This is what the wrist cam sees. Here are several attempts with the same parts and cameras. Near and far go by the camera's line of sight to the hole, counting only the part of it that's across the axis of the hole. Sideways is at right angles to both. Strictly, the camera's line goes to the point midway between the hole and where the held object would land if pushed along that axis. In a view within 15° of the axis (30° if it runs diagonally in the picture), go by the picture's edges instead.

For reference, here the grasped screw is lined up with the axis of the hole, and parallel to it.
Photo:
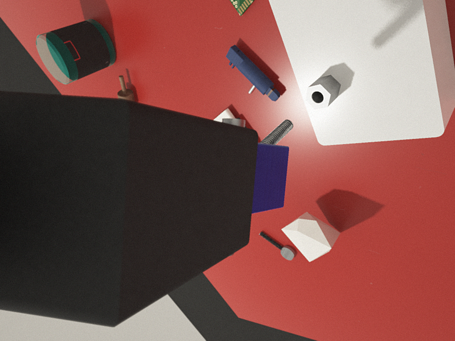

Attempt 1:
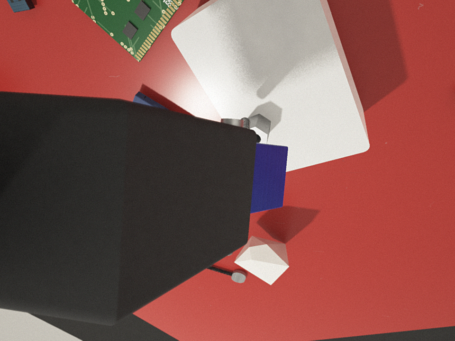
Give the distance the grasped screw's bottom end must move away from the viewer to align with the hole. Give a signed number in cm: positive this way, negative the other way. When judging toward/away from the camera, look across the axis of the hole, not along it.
+0.76
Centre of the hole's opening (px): (254, 138)
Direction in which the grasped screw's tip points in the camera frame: [0.11, -0.62, 0.78]

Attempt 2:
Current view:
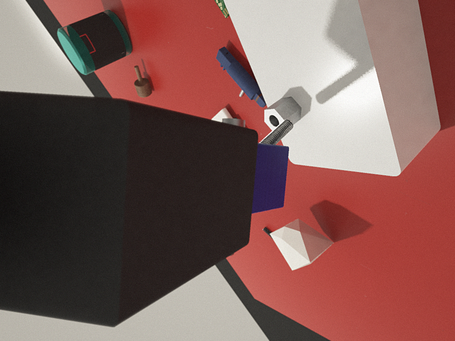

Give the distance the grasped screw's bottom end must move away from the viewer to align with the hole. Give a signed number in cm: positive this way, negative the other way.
+0.82

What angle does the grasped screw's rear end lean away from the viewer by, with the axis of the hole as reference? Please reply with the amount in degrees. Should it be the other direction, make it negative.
-11
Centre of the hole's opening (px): (274, 121)
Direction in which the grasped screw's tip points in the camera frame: [0.62, -0.55, 0.56]

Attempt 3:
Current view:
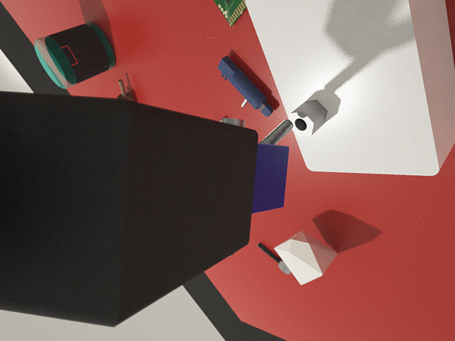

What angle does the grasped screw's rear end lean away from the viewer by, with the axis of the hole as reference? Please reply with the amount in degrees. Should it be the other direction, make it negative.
-3
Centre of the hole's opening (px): (300, 124)
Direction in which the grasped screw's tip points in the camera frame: [0.62, -0.55, 0.56]

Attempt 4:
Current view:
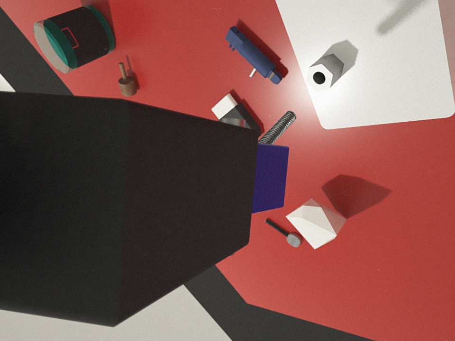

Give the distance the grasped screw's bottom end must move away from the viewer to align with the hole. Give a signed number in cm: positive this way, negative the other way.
-0.24

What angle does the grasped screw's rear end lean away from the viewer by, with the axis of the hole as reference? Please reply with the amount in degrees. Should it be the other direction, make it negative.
+5

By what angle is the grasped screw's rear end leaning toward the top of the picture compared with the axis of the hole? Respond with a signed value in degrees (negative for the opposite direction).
-2
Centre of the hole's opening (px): (319, 78)
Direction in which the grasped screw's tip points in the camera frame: [0.63, -0.64, 0.45]

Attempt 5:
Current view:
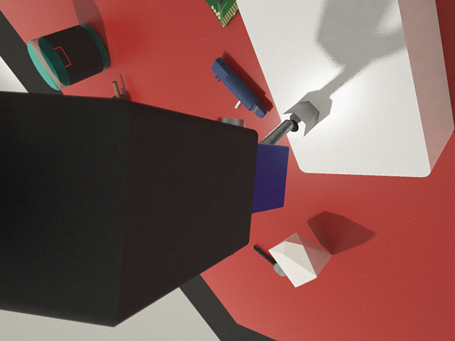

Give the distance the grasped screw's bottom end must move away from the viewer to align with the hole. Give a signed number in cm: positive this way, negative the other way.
+0.12

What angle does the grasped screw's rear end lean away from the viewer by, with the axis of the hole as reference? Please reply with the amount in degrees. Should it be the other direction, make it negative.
-3

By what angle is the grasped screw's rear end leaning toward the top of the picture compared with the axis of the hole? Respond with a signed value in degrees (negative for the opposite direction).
-2
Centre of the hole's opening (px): (292, 125)
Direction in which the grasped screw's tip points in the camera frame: [0.62, -0.55, 0.56]
